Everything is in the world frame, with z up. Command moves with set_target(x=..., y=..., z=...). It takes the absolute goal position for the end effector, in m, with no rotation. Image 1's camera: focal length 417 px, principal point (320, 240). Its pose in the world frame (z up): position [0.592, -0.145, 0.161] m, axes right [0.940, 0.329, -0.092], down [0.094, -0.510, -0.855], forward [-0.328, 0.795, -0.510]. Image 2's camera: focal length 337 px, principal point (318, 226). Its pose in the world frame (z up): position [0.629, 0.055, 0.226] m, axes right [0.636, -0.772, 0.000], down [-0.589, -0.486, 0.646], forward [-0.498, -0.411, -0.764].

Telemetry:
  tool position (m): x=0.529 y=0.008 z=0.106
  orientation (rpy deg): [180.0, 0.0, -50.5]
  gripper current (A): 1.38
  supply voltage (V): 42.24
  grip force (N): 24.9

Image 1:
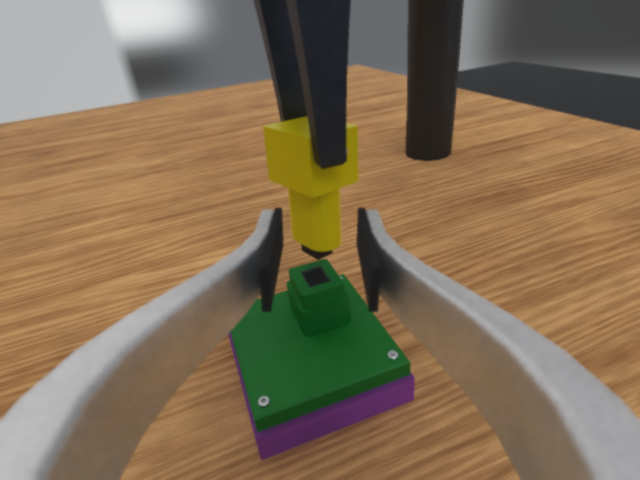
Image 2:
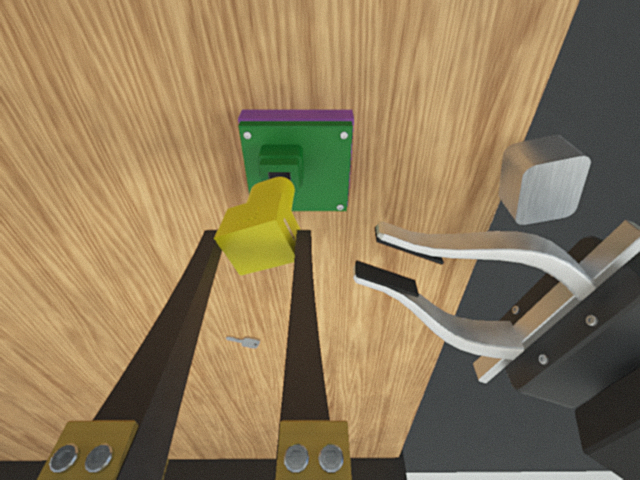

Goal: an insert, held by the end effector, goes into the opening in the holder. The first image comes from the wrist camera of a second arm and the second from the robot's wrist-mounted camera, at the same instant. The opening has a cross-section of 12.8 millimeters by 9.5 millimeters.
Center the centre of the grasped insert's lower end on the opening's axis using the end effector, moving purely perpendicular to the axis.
set_target(x=0.528, y=0.005, z=0.106)
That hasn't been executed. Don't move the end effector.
set_target(x=0.529, y=0.008, z=0.106)
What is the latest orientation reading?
[180.0, 0.0, -50.5]
